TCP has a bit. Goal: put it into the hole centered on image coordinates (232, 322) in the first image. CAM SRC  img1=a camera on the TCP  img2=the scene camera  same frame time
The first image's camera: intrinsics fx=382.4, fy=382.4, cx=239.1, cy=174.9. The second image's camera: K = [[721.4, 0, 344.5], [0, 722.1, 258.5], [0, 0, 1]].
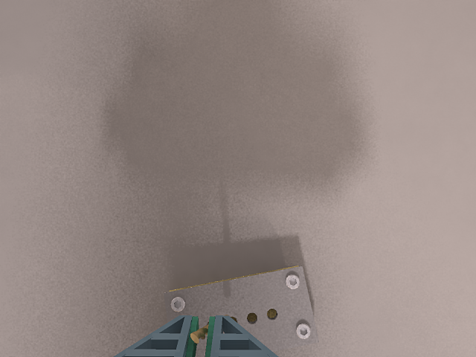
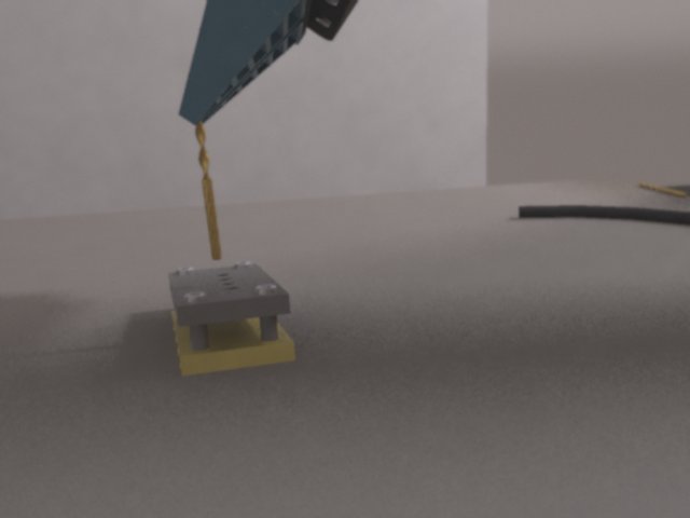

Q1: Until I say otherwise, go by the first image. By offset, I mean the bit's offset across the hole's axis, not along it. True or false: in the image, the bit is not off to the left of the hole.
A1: False
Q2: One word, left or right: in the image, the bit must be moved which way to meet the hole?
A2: right
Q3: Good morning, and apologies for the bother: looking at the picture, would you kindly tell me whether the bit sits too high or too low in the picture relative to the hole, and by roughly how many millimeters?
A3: Too high, by 2 mm
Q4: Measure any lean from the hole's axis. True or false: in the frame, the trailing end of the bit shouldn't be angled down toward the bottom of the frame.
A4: False
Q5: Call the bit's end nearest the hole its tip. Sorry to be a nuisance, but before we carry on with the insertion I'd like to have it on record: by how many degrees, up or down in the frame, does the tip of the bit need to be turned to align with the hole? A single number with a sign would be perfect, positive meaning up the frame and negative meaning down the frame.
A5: +1.8°
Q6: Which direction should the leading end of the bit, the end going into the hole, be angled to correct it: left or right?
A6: left
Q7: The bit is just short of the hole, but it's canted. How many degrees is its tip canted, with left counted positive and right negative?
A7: -6.1°
